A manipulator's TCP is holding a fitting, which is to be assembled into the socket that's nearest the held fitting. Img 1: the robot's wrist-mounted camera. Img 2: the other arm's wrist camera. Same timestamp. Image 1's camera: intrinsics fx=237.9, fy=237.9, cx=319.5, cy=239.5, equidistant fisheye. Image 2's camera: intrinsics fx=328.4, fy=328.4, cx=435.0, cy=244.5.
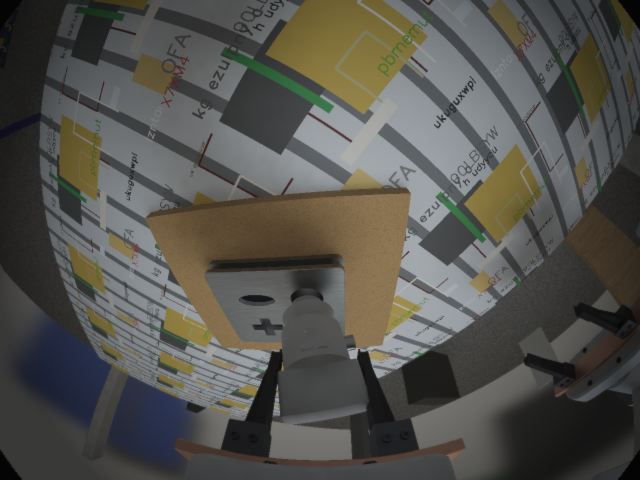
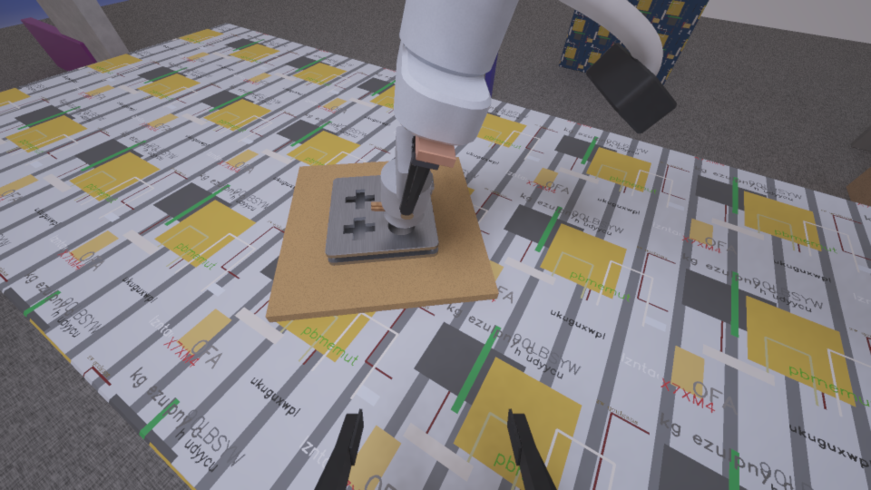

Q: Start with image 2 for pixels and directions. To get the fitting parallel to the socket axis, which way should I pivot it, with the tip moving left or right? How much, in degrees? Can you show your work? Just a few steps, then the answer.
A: Tip at [403, 217]
50 mm back along its center line: [406, 178]
If it were straight, that would be at [399, 171]
The difference has a component of 6.3 px right
At about 1.33 px/mm, that's 6.3 / 1.33 = 4.7 mm
Its tail end leans asin(4.7 / 50) = 5° that way, so its tip points left
Answer: Right, 5 degrees
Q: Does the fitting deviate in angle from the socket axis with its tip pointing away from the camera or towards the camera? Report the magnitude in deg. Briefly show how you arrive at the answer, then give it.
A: If it were straight, the fitting would be seen about 45° from end-on
It's seen about 36° from end-on
Its tail end leans 45 - 36 = 9° towards the camera, so its tip points away from the camera
Answer: Away, 9 degrees
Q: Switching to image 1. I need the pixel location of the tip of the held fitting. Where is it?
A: [306, 307]
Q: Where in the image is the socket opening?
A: [307, 299]
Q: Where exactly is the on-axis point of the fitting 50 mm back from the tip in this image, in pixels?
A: [317, 367]
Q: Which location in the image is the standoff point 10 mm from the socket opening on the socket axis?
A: [306, 310]
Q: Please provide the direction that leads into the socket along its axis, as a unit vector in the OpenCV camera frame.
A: [0.00, -0.59, 0.81]
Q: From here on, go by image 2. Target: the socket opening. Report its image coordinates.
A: [401, 224]
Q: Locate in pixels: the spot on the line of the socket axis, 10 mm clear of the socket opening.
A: [400, 217]
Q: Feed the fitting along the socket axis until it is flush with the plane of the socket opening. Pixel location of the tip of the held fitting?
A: [403, 225]
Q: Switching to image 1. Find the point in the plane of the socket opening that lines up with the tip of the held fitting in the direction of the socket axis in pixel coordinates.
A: [307, 297]
